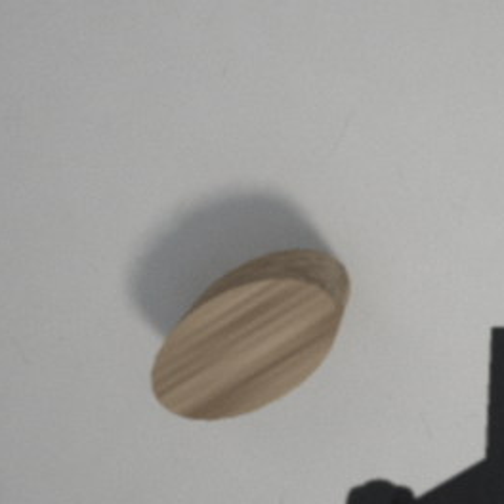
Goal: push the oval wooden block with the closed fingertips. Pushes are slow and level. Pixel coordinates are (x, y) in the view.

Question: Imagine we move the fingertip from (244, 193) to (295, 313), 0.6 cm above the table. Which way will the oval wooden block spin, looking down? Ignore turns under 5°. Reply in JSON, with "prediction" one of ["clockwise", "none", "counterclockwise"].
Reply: {"prediction": "clockwise"}
